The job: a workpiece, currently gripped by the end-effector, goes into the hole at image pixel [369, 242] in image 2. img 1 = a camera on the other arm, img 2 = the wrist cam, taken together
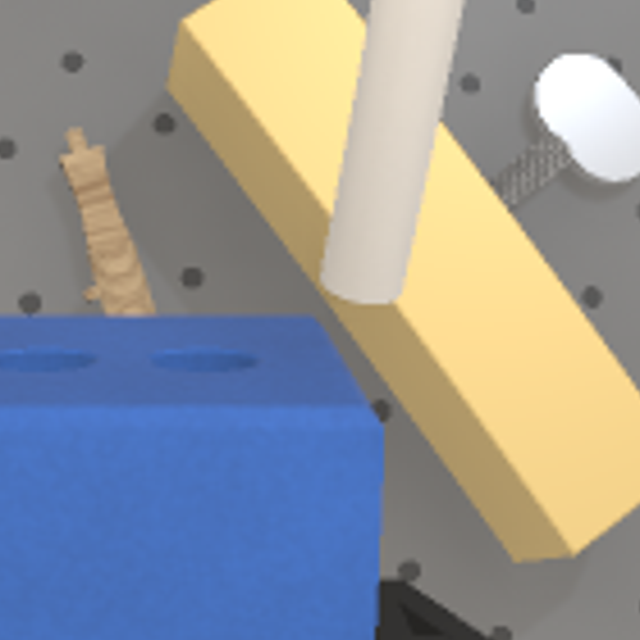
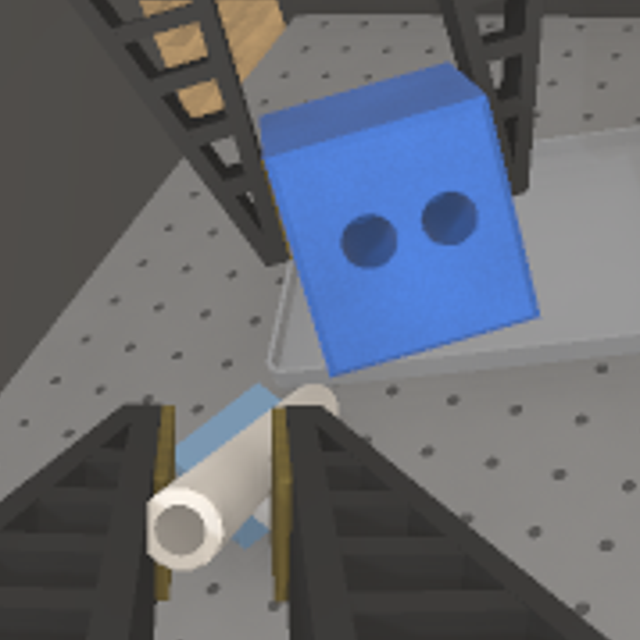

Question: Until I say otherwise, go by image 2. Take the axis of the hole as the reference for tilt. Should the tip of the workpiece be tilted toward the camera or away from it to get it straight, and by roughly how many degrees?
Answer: Toward the camera, 19°
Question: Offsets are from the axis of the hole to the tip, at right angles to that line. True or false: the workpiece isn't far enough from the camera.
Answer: False
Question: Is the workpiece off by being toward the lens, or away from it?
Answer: Away from the lens, 23 mm.
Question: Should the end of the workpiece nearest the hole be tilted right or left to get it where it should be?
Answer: left
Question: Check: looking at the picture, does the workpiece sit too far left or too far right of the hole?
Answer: Too far left
